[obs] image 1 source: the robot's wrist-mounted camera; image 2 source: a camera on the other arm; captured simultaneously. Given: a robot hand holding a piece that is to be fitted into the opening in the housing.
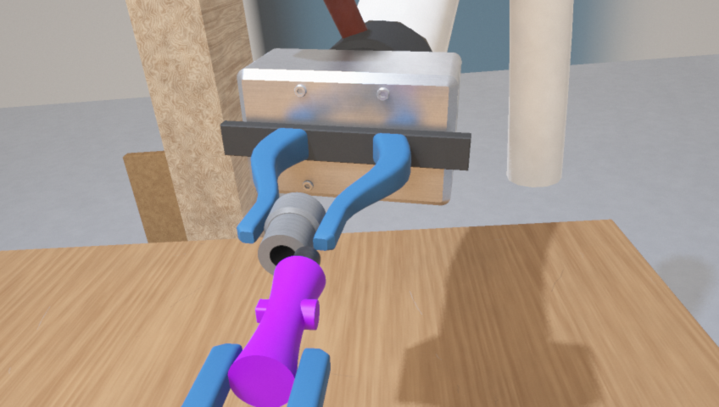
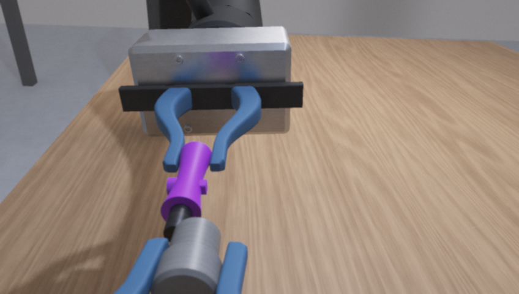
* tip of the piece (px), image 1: (307, 257)
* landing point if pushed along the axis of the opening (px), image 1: (307, 256)
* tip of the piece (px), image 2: (175, 235)
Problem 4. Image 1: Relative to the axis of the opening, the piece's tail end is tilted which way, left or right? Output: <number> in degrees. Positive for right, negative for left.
-1
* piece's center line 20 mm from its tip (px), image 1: (292, 299)
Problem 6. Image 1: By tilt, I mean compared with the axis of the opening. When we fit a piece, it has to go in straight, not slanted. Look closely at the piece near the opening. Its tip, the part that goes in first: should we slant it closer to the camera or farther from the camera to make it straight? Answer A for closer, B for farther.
A
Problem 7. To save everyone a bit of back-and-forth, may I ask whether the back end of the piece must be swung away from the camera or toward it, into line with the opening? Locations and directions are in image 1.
Away
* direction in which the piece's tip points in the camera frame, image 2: [0.01, 0.50, -0.87]
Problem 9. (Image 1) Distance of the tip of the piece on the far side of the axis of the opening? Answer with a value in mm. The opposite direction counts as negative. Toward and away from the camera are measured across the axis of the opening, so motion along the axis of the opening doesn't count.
-3
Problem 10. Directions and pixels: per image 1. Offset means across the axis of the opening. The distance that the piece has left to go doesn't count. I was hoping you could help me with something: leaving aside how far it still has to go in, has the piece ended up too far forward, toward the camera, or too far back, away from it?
forward
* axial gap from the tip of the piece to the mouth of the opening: 0 mm
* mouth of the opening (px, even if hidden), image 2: (197, 236)
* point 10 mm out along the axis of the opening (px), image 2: (201, 217)
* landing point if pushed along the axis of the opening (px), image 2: (174, 235)
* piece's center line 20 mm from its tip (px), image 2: (185, 196)
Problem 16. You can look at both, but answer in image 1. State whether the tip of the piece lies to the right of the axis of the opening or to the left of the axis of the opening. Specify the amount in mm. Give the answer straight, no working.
6 mm right
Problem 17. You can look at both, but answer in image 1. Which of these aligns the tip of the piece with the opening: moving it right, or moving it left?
left
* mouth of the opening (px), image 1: (283, 257)
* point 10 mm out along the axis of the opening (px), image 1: (275, 278)
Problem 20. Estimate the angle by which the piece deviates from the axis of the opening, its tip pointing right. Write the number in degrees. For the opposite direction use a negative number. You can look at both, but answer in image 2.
1
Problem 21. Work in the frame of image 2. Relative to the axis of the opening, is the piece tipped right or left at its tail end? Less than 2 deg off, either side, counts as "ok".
ok
